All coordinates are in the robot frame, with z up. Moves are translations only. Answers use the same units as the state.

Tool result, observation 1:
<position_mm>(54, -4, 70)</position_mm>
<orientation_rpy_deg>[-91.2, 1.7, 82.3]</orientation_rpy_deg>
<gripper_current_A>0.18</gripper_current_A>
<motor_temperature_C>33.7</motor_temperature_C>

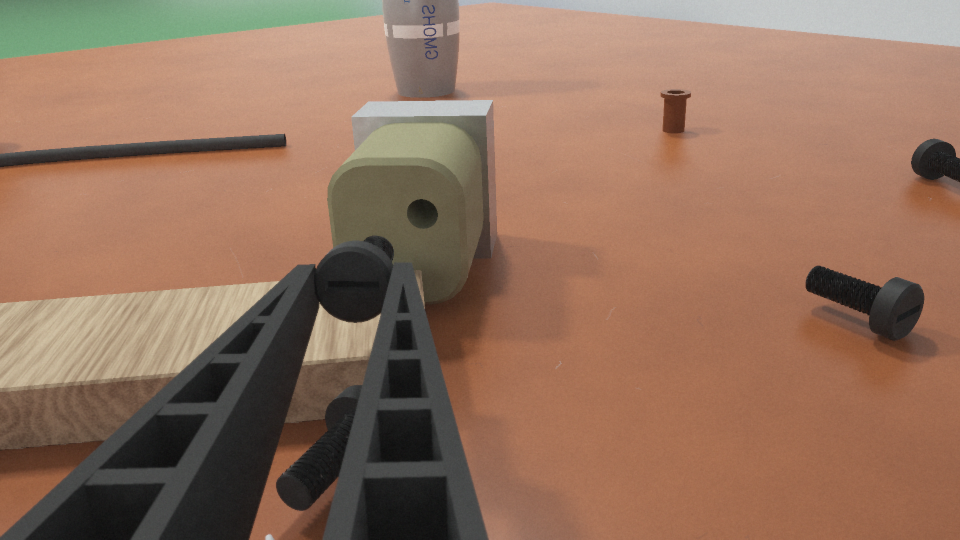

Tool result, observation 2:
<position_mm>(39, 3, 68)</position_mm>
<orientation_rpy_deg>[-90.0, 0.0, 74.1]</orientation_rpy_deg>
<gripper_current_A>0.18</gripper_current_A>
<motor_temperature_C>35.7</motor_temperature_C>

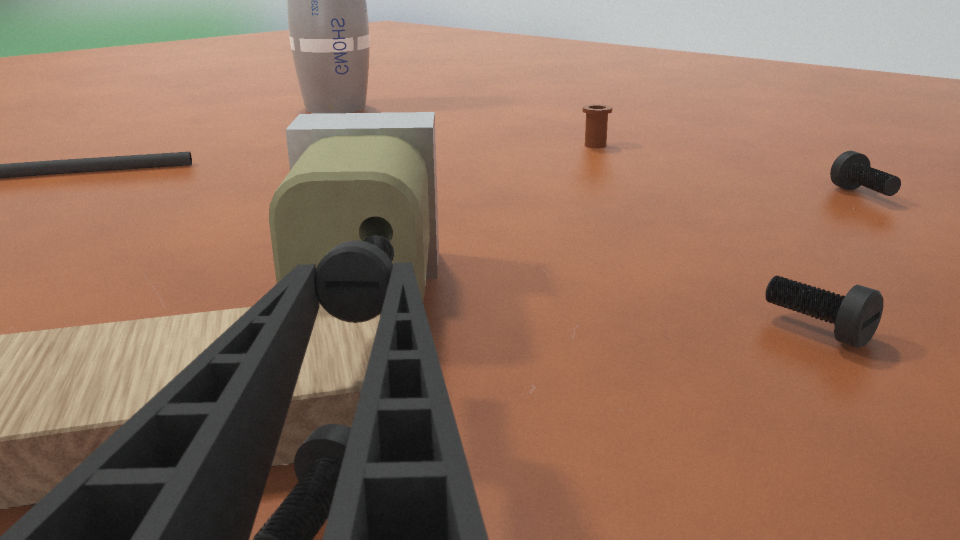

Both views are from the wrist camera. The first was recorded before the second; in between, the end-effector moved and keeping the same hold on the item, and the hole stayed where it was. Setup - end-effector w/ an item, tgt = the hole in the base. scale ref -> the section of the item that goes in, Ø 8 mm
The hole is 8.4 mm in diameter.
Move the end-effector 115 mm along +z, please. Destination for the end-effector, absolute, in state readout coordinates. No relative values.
(39, 3, 183)
